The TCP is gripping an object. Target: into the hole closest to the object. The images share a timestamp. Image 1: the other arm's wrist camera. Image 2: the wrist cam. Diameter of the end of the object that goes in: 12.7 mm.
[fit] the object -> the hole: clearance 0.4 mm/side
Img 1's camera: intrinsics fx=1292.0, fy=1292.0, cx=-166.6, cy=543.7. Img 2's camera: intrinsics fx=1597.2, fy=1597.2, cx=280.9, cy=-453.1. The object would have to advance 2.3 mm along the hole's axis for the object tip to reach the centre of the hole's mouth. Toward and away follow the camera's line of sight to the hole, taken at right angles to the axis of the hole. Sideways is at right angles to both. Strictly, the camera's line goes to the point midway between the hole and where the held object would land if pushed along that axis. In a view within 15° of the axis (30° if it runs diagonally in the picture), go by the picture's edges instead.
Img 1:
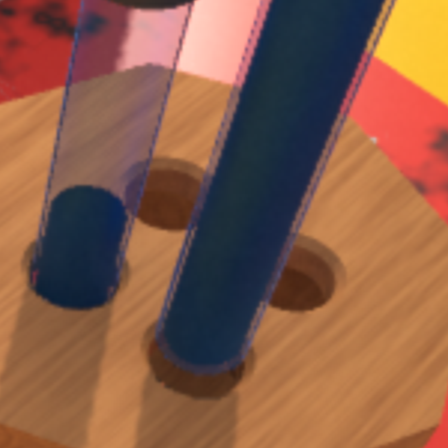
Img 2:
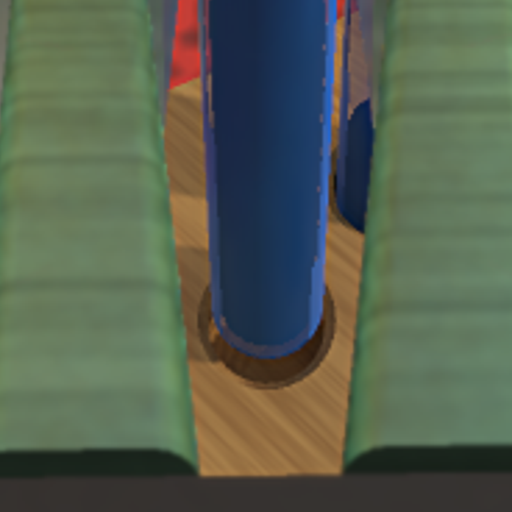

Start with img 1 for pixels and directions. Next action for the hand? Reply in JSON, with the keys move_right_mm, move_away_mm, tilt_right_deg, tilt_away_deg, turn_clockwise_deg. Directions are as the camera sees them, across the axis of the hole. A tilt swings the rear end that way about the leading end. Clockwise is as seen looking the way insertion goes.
{"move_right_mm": 0.3, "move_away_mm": 0.1, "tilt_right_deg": 0, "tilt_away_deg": 0, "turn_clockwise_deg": 0}
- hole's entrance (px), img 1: (198, 354)
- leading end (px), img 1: (200, 342)
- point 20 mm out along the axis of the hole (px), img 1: (236, 250)
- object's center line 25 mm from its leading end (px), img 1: (250, 206)
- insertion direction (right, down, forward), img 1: [0.00, 0.52, 0.85]
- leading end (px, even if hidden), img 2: (267, 305)
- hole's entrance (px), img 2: (266, 318)
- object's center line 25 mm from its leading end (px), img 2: (267, 191)
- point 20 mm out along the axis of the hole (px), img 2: (266, 229)
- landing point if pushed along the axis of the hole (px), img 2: (267, 315)
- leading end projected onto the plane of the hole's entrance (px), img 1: (195, 353)

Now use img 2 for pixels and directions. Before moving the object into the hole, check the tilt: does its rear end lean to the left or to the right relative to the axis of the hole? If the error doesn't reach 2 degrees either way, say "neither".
neither
